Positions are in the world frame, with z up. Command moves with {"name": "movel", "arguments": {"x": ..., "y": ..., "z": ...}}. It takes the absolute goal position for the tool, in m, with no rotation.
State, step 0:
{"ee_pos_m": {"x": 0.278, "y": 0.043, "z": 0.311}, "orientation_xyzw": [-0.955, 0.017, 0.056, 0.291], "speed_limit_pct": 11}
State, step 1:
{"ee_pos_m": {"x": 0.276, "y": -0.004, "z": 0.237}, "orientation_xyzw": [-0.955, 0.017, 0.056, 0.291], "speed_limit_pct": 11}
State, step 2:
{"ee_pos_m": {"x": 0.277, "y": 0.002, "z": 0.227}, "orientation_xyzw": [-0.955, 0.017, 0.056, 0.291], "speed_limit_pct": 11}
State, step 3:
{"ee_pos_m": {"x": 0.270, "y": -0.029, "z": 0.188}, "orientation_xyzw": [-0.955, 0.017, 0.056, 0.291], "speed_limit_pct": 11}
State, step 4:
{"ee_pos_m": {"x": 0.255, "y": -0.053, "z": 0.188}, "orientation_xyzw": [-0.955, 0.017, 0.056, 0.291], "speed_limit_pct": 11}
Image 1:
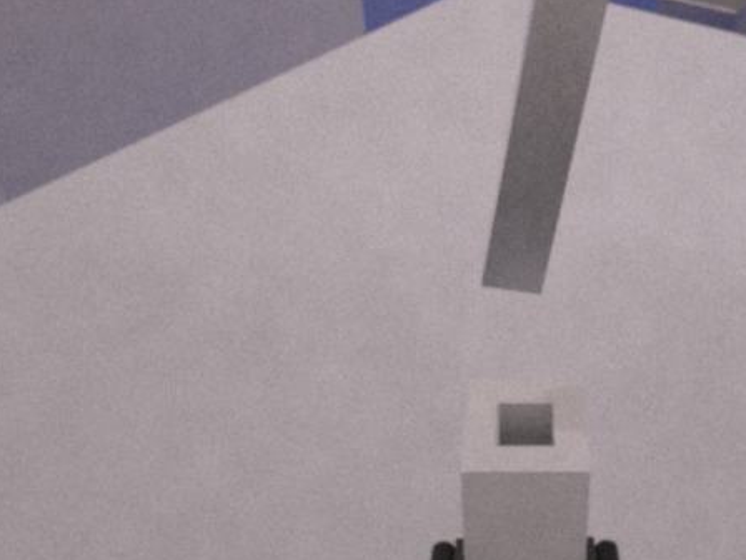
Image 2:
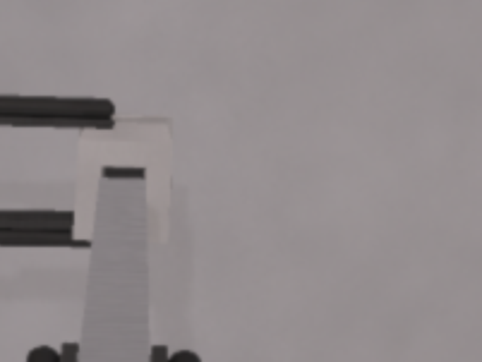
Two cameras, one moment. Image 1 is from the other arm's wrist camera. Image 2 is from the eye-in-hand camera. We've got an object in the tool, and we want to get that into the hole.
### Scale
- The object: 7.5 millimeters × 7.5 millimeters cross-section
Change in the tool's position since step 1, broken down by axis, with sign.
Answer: {"x": -0.021, "y": -0.049, "z": -0.049}
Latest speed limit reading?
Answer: 11%
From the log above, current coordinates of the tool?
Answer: {"x": 0.255, "y": -0.053, "z": 0.188}
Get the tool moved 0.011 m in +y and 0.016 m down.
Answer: {"name": "movel", "arguments": {"x": 0.255, "y": -0.042, "z": 0.172}}
